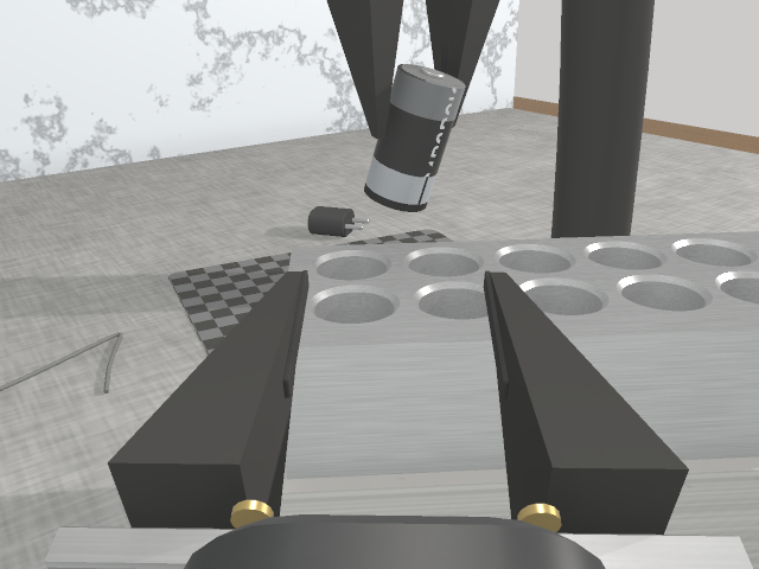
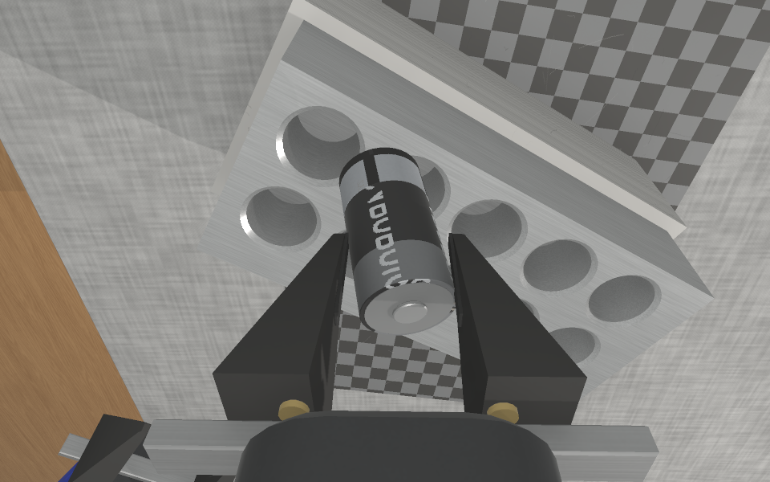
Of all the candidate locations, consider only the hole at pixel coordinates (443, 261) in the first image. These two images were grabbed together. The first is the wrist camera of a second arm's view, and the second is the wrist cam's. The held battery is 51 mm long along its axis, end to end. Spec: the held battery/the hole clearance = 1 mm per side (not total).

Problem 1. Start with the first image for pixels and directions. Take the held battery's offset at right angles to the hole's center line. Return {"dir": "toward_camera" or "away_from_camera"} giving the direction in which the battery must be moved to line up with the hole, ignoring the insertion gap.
{"dir": "toward_camera"}

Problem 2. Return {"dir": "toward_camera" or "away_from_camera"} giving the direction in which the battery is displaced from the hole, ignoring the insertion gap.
{"dir": "away_from_camera"}

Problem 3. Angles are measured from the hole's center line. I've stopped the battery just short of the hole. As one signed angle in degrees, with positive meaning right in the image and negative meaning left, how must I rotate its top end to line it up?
-16°

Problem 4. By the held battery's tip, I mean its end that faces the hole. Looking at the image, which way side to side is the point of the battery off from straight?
Left

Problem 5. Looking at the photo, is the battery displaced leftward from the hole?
Yes

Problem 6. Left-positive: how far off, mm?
19.6 mm

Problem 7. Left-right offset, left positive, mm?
19.6 mm

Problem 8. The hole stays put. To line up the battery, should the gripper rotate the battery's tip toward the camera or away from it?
Rotate the tip 4° toward the camera.

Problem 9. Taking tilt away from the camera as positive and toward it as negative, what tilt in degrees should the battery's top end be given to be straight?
+4°

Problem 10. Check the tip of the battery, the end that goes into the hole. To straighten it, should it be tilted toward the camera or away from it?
Toward the camera
